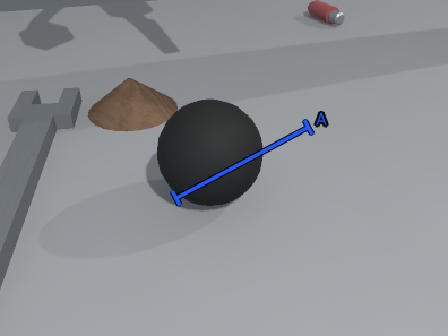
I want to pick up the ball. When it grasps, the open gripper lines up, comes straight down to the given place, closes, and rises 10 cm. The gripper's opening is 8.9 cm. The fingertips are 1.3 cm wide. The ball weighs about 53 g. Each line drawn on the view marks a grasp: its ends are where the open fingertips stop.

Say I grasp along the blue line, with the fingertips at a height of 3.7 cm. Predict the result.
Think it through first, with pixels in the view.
Open fingertips: [176, 198] and [308, 127]
Way in: clear.
The fingers overlap it by 0.8 cm from their tips.
They meet a corner or a slope.
That's too steep for friction to hold.
Answer: It slips out as the fingers close.
